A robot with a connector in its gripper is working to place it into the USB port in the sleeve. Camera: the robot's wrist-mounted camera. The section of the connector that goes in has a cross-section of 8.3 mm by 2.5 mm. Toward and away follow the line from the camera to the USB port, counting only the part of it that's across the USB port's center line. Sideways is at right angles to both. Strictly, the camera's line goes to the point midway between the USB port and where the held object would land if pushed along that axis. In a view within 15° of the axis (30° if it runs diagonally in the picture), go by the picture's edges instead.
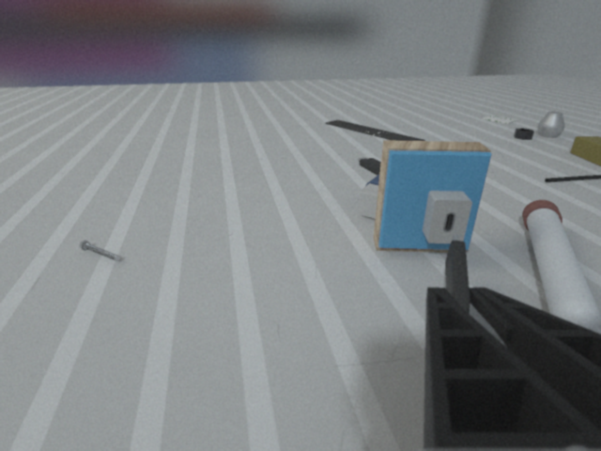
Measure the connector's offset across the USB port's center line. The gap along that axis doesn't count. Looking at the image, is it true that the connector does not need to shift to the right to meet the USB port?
No
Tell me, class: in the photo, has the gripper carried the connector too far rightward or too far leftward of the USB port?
It has carried it too far leftward.
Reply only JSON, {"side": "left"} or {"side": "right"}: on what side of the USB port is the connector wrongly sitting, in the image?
{"side": "left"}
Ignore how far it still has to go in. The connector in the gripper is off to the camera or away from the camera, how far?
Away from the camera, 3.3 mm.
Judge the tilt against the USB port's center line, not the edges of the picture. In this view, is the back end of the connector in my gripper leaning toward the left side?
Yes
